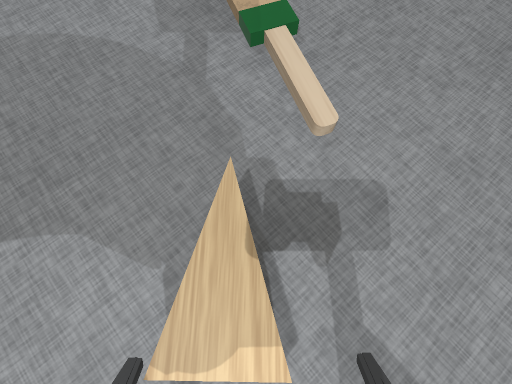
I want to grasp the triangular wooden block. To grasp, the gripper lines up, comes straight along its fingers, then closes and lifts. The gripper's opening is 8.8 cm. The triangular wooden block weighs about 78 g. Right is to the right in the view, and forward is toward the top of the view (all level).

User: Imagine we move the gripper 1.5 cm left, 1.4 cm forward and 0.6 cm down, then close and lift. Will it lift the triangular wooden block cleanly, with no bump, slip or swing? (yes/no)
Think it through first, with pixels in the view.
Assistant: Open fingertips: (117, 323) and (314, 319)
Their height above the table: 3.6 cm
Way in: clear.
The fingers overlap it by 1.1 cm from their tips.
Width at the pads: 5.0 cm
Once gripped, the pads press on it about 20° from head-on.
Weight: about 78 g
Center of mass: (226, 294)
The pads can hold that.
Answer: yes

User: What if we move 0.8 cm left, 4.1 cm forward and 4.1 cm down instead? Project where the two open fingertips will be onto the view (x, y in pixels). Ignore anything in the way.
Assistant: (162, 270) and (311, 268)

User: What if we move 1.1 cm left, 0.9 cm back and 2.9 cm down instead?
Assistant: (138, 373) and (317, 369)
